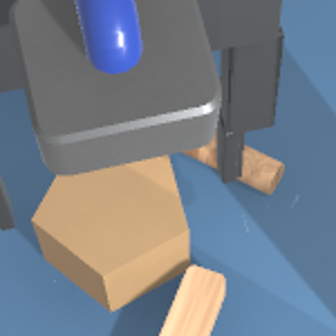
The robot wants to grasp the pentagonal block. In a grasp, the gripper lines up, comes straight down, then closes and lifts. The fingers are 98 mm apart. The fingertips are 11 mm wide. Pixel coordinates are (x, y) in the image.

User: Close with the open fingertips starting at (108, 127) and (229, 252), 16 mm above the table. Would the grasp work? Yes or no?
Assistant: No
